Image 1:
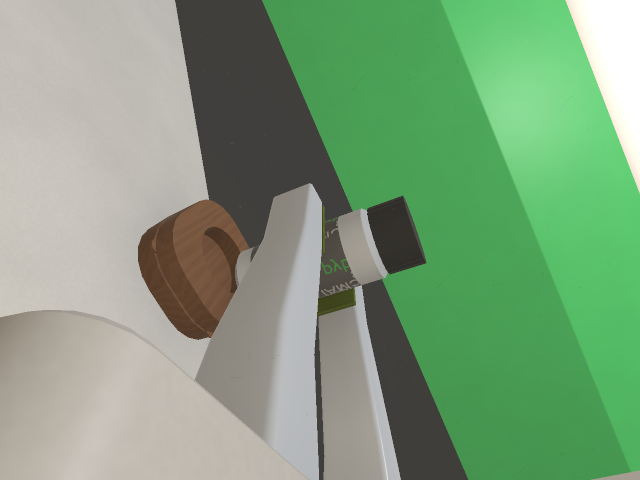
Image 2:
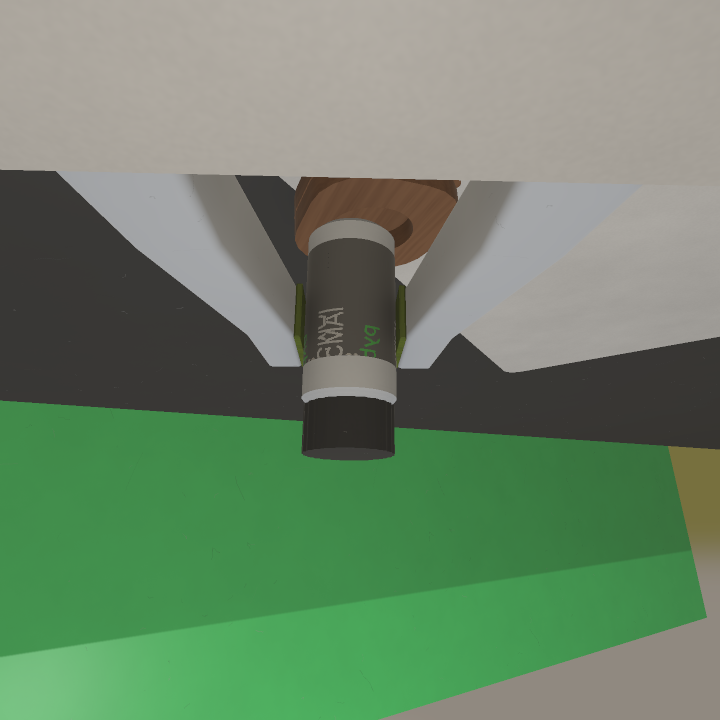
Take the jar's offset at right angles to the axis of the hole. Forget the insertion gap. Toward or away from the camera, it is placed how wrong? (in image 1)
Too much toward the camera

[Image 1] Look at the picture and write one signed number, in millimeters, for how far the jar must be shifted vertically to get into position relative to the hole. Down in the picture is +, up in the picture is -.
-11.9 mm

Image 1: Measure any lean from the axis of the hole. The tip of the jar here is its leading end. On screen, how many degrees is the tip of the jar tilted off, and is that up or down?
3°, up

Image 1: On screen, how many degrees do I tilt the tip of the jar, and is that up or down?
3°, down

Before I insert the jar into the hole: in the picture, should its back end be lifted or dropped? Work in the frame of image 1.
Lifted
